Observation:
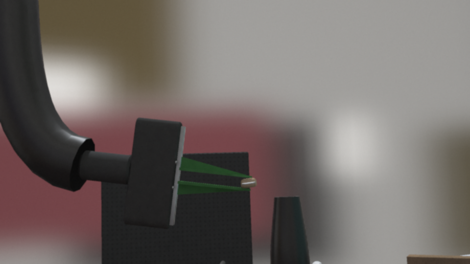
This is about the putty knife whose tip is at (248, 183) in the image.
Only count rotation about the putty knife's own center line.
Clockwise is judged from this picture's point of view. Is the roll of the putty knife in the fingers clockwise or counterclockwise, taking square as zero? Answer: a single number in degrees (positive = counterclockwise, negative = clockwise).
+14.4
